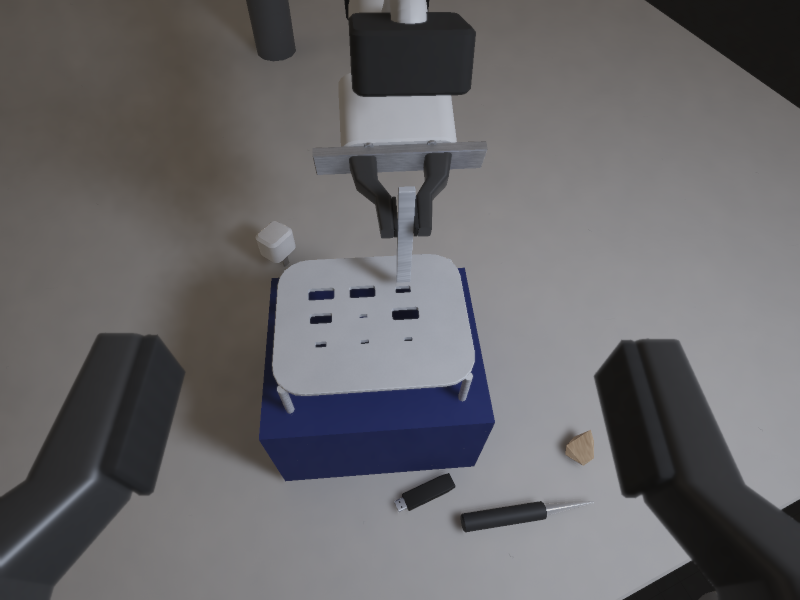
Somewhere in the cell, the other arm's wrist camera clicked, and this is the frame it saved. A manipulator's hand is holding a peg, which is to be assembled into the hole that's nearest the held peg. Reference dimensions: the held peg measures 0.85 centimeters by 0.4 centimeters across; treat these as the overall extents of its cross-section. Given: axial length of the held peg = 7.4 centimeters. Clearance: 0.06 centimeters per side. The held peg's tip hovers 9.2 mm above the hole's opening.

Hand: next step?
It's lined up and straight, so push it straight in.
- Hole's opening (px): (403,289)
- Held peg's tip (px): (403,280)
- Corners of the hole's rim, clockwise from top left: (395,286), (410,285), (411,292), (395,293)
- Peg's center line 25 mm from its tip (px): (404,253)
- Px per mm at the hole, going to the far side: 1.3
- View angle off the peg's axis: 37°
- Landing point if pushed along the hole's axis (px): (402,288)
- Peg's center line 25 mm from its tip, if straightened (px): (404,253)
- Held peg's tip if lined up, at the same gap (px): (403,280)
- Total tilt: 0°
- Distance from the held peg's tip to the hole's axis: 0.5 mm
